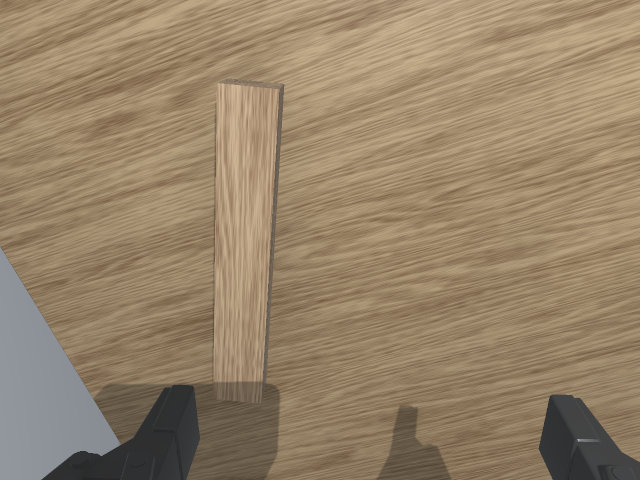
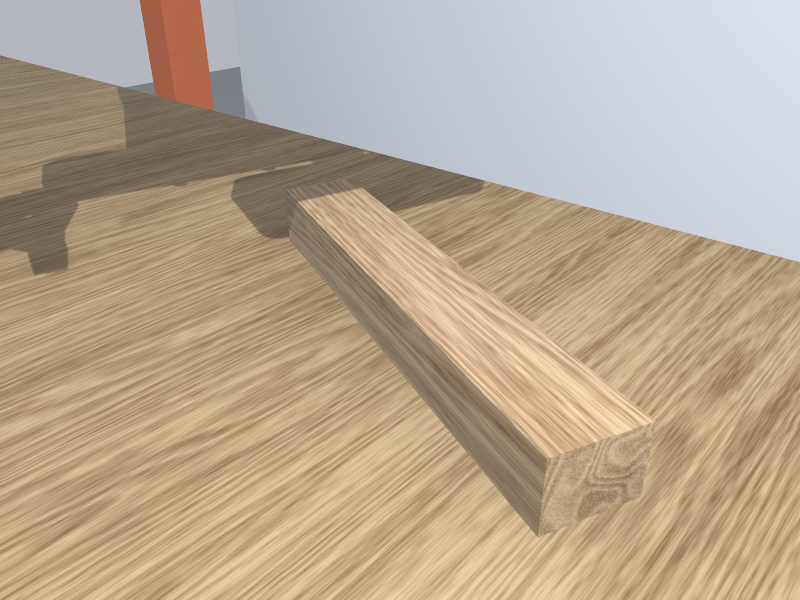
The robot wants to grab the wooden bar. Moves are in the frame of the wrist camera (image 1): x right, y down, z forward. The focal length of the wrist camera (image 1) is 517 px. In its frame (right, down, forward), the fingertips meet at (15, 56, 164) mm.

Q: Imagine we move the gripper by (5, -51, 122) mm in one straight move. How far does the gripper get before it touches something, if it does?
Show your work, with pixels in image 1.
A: Path of the gripper's tip: (368, 417) to (357, 249)
Height above the table: 164 mm to 33 mm
Nothing is in the way.
Answer: All the way

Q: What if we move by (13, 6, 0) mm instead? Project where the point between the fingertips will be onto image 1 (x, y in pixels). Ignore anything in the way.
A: (410, 436)

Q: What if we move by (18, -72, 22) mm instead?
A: (414, 195)

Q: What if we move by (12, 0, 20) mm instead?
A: (398, 398)

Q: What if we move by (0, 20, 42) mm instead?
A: (358, 430)

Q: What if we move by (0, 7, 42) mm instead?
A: (358, 400)

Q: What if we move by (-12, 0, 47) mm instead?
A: (327, 378)

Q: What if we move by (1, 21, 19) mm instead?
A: (367, 458)

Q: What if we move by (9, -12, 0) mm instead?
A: (396, 380)
